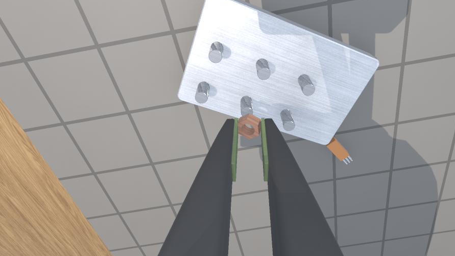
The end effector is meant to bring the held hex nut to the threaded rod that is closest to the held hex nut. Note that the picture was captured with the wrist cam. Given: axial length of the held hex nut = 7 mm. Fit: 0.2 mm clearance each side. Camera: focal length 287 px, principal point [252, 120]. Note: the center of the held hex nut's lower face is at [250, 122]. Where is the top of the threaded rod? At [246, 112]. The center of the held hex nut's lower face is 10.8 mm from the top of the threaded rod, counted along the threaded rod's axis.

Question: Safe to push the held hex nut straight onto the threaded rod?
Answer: No. Tilt the held hex nut's rear end 18° to the right and 5° nearer to the camera, pivoting on its leading end. Shift the held hex nut 2 mm to the left and 1 mm nearer to the camera. Then push it straight on.
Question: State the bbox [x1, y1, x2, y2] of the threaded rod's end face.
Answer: [240, 107, 252, 118]
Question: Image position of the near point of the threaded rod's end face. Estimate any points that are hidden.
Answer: [246, 107]
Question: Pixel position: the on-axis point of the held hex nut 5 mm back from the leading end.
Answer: [248, 127]
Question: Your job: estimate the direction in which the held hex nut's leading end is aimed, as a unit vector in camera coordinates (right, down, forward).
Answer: [0.26, -0.59, 0.77]
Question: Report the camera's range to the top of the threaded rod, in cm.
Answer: 18.2 cm
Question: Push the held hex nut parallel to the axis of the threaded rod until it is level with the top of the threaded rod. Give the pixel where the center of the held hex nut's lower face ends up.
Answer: [250, 113]
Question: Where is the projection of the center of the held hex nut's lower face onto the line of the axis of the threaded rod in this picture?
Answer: [247, 121]
